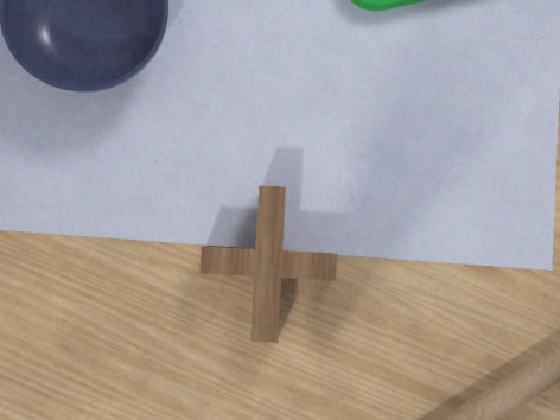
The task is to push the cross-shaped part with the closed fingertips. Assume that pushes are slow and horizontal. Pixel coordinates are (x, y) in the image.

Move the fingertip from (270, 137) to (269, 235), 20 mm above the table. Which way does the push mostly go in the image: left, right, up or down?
down

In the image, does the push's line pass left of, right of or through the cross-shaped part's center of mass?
Through it

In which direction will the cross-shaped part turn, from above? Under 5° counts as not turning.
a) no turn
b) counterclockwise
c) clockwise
a
